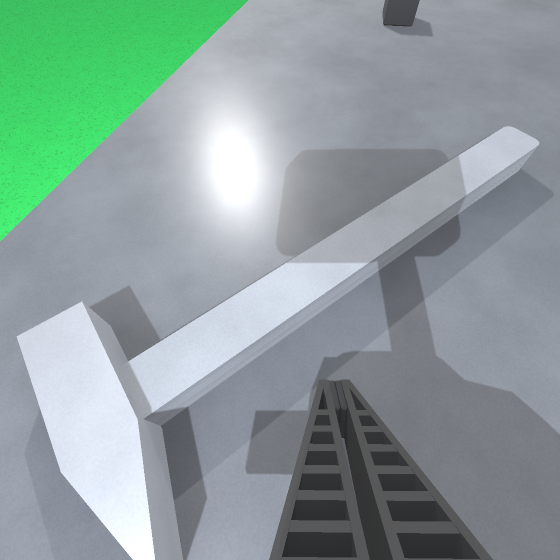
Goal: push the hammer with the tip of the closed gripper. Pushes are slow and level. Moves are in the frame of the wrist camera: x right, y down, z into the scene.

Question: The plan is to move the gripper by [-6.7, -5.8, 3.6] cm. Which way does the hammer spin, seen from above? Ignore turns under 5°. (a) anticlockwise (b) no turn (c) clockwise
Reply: a
